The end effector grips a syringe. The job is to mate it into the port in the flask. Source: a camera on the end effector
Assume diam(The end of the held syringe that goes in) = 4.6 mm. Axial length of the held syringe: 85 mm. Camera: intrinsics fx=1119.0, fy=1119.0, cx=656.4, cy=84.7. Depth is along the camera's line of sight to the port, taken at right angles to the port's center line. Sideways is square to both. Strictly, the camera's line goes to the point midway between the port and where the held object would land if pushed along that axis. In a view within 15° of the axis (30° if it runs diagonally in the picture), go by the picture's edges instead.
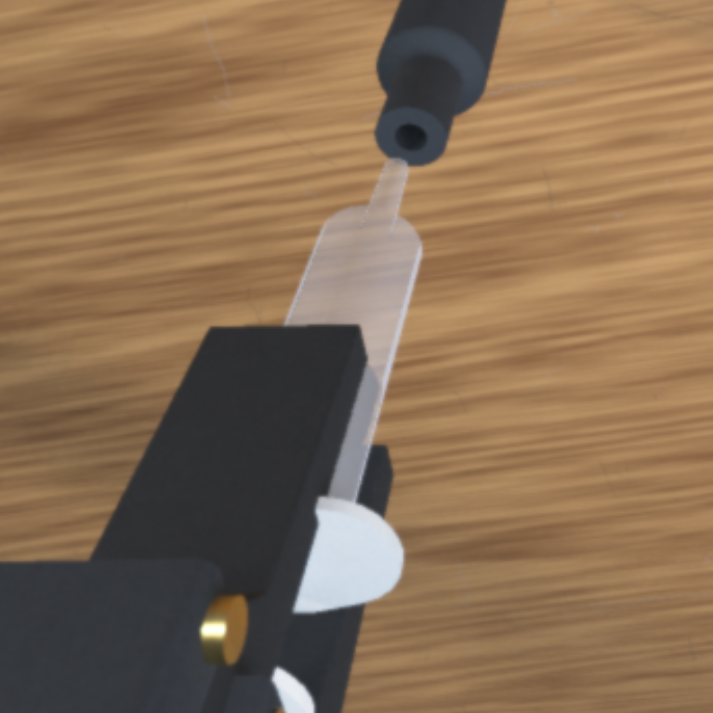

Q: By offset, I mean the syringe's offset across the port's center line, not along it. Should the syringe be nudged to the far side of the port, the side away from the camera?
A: Yes
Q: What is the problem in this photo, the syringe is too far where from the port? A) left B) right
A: A
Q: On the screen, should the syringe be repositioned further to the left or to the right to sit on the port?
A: It should be repositioned further to the right.
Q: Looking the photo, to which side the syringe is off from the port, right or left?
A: Left
